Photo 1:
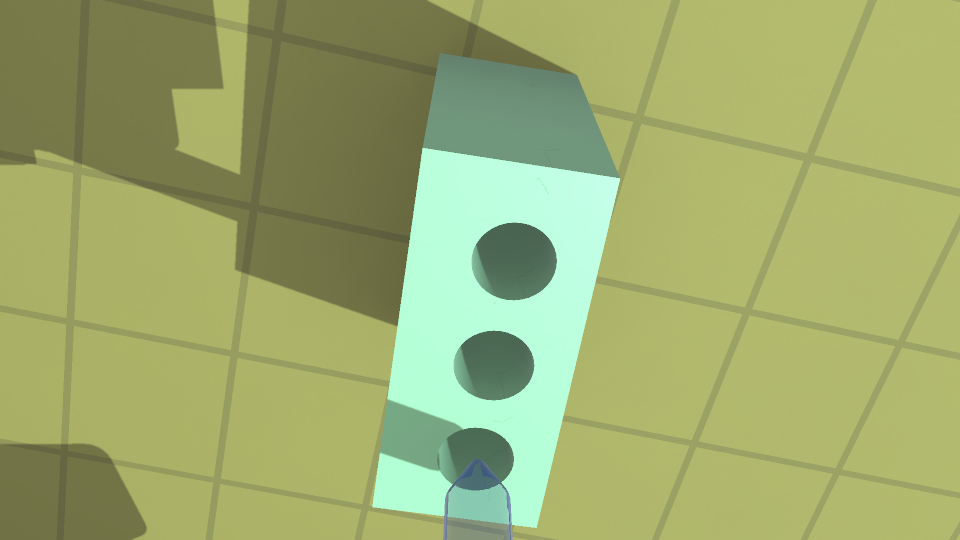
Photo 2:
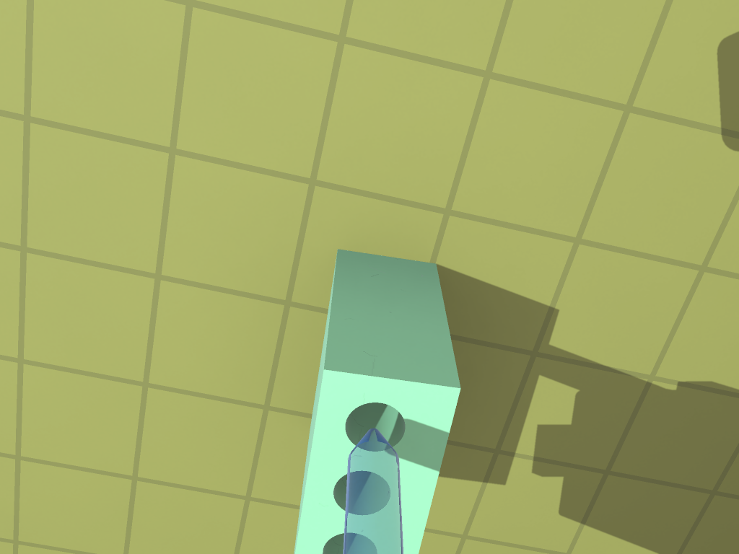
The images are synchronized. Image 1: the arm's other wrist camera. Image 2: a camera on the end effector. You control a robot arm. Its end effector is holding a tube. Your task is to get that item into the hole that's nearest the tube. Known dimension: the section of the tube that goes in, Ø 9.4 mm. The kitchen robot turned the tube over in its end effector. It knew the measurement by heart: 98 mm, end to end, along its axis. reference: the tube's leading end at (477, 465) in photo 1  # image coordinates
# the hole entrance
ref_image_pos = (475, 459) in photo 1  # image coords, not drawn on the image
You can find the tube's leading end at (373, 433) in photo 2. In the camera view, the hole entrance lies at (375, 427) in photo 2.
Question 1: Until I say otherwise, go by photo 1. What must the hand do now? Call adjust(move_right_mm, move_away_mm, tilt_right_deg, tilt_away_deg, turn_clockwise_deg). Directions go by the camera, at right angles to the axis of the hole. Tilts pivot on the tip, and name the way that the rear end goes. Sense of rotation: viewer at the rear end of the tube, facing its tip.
adjust(-0.3, 0.1, 0, 0, 0)
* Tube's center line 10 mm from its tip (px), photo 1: (477, 509)
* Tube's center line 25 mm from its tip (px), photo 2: (373, 529)
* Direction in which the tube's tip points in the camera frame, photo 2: [0.00, -0.43, 0.90]
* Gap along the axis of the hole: 2 mm
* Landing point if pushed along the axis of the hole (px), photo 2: (373, 428)
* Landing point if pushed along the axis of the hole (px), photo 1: (477, 458)
